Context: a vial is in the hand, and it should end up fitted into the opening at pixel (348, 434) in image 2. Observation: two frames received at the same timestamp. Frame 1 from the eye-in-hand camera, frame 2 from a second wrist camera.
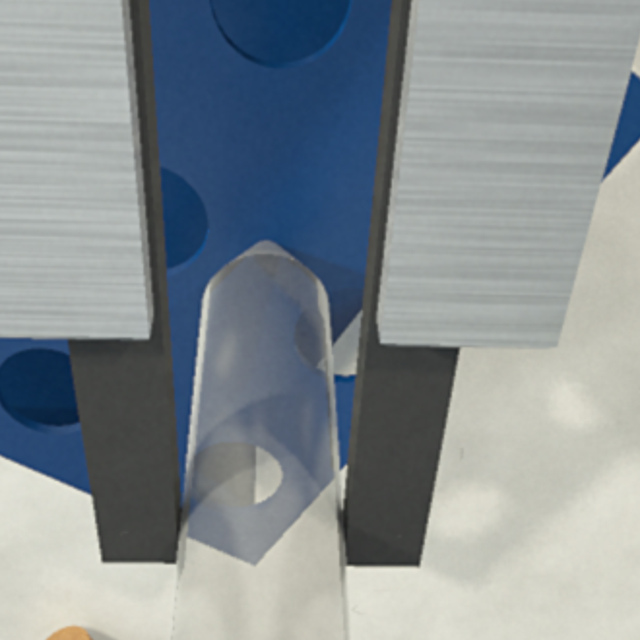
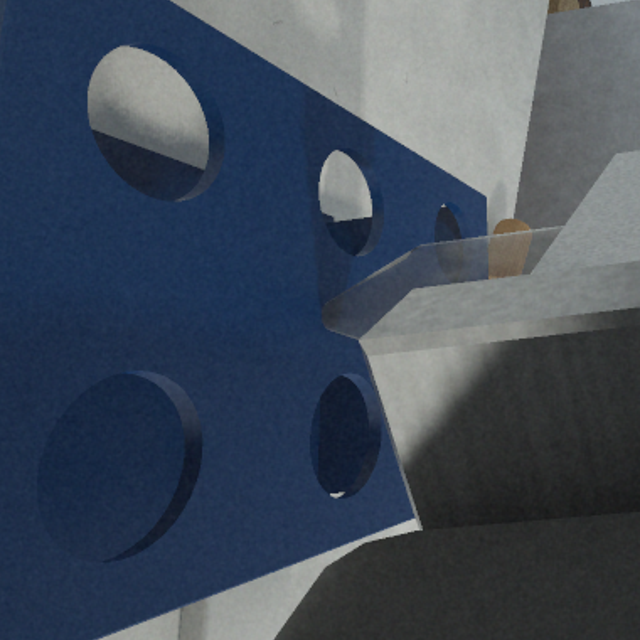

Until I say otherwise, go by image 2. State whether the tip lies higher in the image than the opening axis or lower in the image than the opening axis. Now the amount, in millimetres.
27.4 mm higher
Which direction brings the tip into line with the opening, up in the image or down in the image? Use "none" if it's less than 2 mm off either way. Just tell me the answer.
Down
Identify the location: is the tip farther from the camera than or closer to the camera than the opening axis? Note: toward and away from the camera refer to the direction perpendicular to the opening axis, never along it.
Closer
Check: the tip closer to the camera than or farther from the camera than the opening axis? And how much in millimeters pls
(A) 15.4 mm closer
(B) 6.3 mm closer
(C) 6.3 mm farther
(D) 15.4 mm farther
B
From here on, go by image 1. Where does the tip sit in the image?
(266, 254)
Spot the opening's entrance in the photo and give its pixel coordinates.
(147, 223)
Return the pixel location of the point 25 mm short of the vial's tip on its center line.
(265, 312)
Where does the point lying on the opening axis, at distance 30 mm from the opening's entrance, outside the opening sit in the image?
(133, 293)
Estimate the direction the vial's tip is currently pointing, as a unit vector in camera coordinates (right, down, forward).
[-0.01, -0.71, 0.70]
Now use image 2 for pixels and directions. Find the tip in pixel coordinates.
(330, 315)
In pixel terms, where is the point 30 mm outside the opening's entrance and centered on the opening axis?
(471, 421)
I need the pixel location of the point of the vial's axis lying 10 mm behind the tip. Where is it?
(371, 310)
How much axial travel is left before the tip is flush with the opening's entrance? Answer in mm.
0.2 mm
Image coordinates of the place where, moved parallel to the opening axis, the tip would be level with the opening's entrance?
(330, 315)
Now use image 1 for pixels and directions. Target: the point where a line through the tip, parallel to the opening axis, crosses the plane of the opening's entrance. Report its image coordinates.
(266, 253)
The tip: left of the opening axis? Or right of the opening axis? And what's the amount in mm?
27.9 mm right
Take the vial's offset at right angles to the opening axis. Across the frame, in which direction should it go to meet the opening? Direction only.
left
